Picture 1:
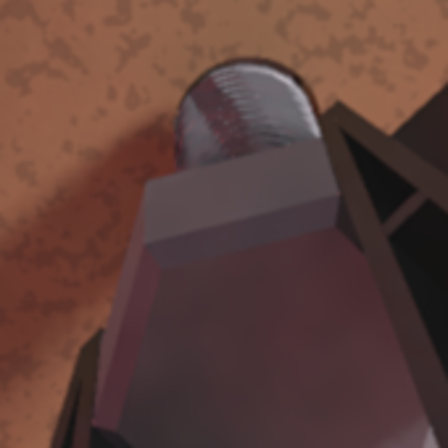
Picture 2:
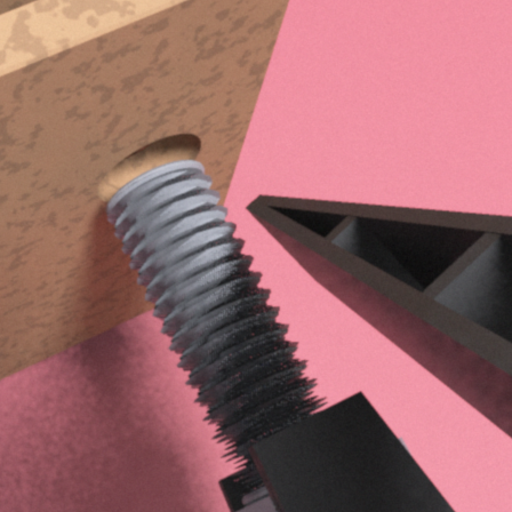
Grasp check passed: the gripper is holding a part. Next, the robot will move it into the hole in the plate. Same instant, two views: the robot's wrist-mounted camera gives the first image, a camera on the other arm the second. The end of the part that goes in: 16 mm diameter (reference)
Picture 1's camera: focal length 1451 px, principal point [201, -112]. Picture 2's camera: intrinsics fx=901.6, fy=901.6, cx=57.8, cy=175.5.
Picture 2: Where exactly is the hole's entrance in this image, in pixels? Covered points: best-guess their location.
[149, 169]
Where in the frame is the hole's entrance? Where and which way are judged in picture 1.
[248, 128]
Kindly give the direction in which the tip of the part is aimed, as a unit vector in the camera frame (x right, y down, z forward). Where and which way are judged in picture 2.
[-0.38, -0.84, 0.39]
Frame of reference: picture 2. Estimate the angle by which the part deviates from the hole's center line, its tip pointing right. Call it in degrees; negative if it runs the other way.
+3
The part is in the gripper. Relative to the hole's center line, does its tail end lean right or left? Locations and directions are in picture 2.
left
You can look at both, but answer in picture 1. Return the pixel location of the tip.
[245, 131]
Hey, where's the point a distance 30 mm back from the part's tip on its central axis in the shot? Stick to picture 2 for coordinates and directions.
[250, 381]
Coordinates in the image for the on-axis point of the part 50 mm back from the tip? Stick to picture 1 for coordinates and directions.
[277, 337]
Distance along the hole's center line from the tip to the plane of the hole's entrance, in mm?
2.9 mm
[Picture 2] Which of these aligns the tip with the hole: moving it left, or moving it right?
right
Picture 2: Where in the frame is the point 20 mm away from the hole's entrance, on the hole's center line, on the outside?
[217, 287]
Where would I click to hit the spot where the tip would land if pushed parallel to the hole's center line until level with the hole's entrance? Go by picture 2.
[144, 171]
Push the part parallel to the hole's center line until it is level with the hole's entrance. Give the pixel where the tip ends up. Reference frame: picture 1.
[242, 123]
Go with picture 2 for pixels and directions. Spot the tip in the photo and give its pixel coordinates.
[153, 187]
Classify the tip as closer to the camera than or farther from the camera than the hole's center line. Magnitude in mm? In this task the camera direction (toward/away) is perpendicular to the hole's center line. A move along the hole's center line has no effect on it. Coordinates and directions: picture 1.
closer, 0.8 mm
